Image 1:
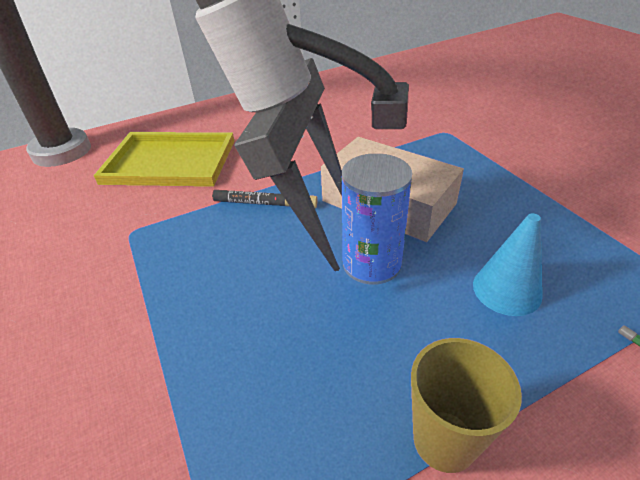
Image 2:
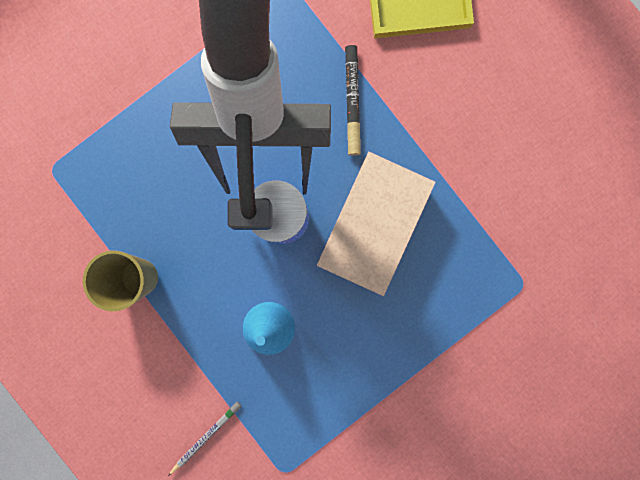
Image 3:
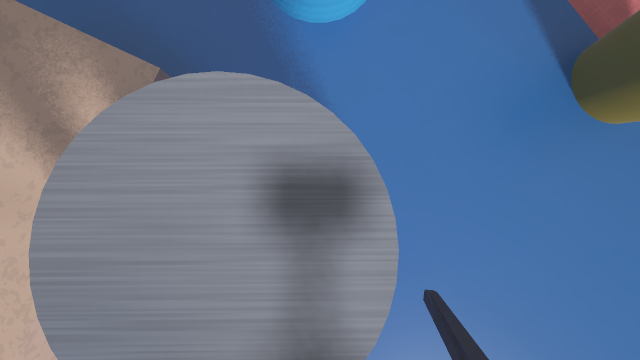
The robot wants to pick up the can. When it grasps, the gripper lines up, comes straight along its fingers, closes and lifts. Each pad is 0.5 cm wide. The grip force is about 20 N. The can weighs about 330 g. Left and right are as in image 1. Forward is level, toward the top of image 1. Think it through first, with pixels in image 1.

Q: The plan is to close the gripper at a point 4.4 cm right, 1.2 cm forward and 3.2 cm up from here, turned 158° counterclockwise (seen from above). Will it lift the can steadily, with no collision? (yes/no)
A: Open fingertips: (367, 229) and (407, 183)
Their height above the table: 8.1 cm
Way in: clear.
The fingers overlap it by 4.4 cm from their tips.
Width at the pads: 6.2 cm
Once gripped, the pads press on it about 20° from head-on.
Weight: about 330 g
Center of mass: (374, 221)
The pads can hold that.
Answer: yes
